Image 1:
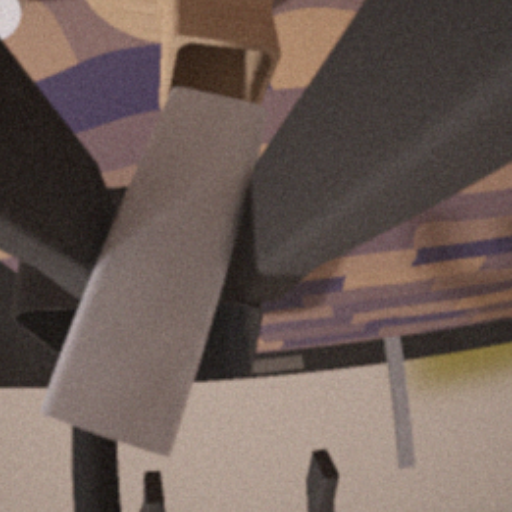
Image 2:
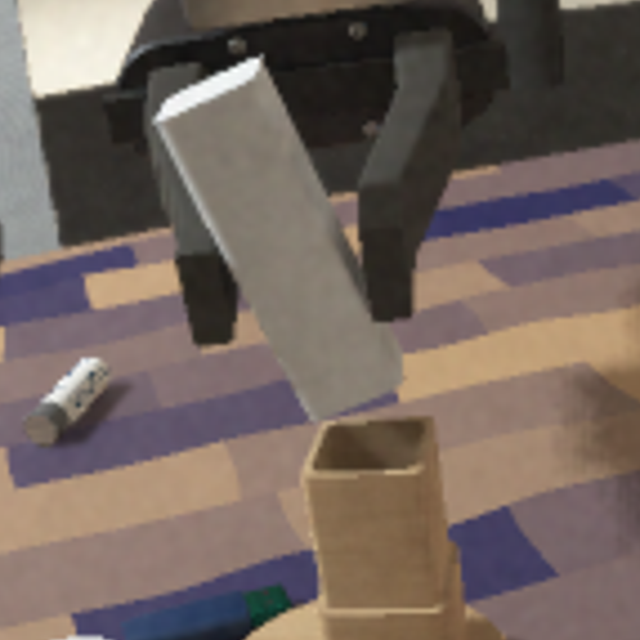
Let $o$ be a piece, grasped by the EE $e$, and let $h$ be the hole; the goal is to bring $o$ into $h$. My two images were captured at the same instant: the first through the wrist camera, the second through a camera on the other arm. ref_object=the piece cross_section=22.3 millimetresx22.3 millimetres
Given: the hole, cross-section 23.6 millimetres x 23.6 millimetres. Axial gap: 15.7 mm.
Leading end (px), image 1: (216, 127)
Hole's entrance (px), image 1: (217, 80)
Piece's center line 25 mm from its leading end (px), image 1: (185, 216)
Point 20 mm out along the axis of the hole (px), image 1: (221, 141)
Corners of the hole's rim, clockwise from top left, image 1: (178, 40), (275, 54), (250, 115), (165, 106)
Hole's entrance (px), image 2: (369, 445)
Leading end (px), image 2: (356, 382)
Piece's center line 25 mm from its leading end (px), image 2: (307, 286)
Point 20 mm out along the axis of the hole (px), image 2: (358, 364)
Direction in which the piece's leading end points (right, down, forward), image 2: [0.38, 0.84, 0.40]
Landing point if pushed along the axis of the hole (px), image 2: (365, 446)
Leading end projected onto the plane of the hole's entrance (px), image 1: (213, 80)
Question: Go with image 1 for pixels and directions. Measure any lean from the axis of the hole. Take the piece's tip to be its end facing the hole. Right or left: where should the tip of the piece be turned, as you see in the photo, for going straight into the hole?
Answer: left
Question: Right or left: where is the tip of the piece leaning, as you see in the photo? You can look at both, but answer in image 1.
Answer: right
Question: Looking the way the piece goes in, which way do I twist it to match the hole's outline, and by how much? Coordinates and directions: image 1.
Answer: Clockwise, 10°
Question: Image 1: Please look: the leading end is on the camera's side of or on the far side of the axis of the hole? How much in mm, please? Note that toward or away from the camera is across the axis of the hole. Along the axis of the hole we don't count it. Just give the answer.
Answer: 0.2 mm to the camera's side
